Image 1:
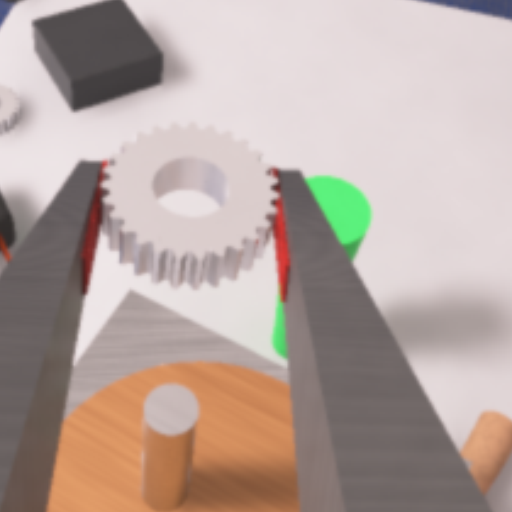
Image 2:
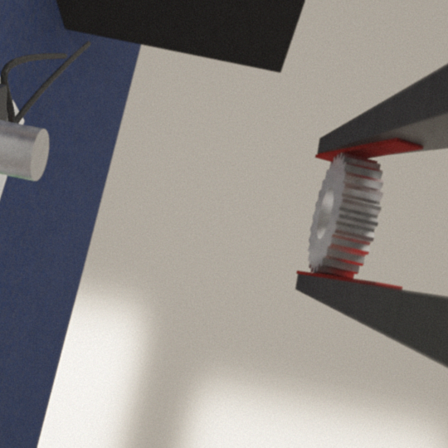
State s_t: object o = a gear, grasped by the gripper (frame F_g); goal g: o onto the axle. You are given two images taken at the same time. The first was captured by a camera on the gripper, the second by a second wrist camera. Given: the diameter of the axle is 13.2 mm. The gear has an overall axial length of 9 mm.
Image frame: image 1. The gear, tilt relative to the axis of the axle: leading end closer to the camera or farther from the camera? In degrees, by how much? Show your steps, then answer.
If it were straight, the gear would be seen about 38° from end-on
It's seen about 38° from end-on
Its back end leans 38 - 38 = 0°
Answer: 0°
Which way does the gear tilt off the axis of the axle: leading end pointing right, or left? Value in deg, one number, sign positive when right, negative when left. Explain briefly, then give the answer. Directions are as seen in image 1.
Leading end at (187, 218)
10 mm back along its center line: (191, 182)
If it were straight, that would be at (190, 183)
The difference has a component of 1.4 px right
At about 5.76 px/mm, that's 1.4 / 5.76 = 0.2 mm
Its back end leans asin(0.2 / 10) = 1° that way, so its leading end points left
Answer: -1
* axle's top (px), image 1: (171, 408)
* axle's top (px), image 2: (40, 155)
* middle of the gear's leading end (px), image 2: (325, 212)
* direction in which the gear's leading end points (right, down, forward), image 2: [-0.98, -0.22, -0.03]
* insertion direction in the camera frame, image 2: [-0.98, -0.19, -0.02]
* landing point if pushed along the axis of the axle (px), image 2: (41, 156)
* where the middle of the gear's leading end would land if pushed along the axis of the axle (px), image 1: (171, 405)
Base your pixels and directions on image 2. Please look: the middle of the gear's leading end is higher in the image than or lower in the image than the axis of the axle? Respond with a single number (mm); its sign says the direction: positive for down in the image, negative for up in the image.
0.2
